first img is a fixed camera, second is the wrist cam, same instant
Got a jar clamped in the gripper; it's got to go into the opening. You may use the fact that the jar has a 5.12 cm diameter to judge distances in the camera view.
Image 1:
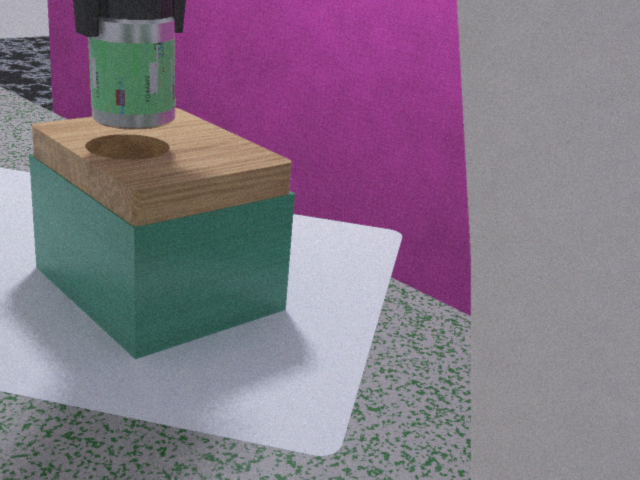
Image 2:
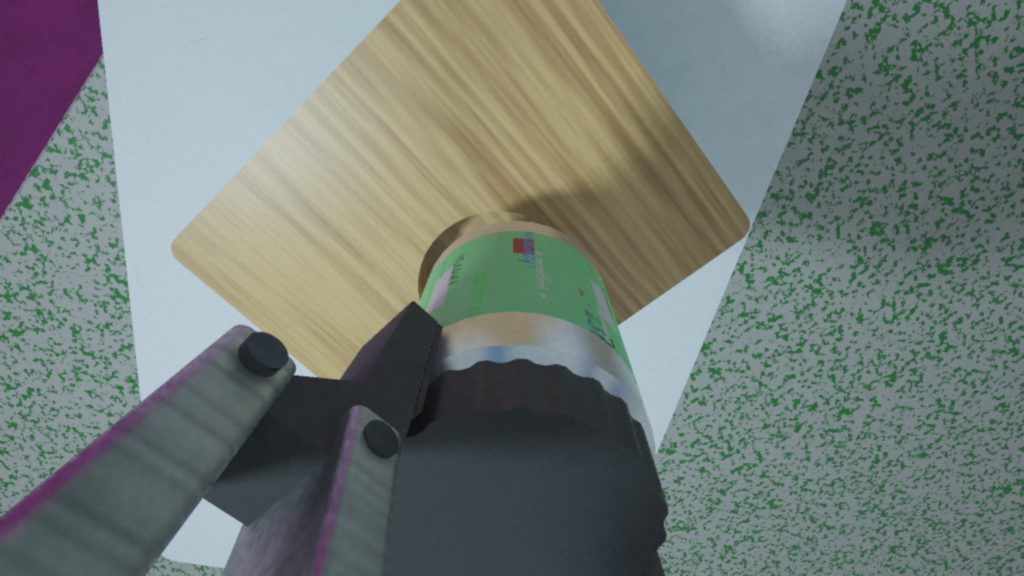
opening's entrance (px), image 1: (127, 146)
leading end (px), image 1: (134, 119)
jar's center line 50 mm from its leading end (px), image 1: (132, 39)
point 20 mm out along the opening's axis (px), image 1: (127, 116)
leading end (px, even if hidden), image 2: (515, 303)
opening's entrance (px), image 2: (499, 290)
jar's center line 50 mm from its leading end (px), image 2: (513, 417)
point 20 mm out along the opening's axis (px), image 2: (497, 319)
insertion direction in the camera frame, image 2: [0.01, -0.42, 0.91]
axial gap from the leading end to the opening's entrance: 19.7 mm
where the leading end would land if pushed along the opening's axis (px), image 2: (515, 275)
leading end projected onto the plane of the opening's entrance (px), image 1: (134, 149)
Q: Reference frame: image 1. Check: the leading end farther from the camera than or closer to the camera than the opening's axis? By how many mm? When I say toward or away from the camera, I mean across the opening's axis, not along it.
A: closer, 6.0 mm
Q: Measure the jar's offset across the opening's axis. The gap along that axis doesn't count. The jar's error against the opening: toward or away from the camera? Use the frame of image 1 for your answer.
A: Toward
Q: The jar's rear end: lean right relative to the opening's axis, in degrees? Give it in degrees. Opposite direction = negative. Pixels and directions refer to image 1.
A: -1.1
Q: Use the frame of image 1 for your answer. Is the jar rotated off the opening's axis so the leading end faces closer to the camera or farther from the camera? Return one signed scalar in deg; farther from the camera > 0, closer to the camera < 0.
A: -0.6
